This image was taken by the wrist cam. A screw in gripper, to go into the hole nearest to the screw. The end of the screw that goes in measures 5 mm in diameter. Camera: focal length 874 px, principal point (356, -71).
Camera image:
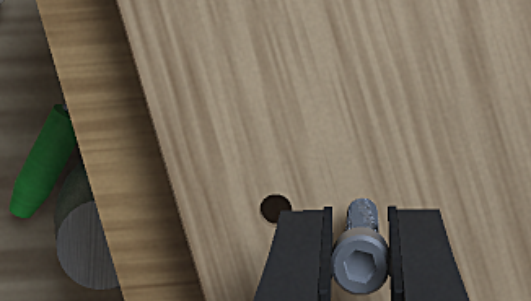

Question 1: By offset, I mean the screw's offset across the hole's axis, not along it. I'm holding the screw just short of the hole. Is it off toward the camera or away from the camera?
It's off toward the camera.
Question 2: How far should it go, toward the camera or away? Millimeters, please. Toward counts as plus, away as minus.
-3.0 mm
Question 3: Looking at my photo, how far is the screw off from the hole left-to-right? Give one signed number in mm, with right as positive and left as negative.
+13.7 mm
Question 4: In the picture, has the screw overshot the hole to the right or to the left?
It has overshot to the right.
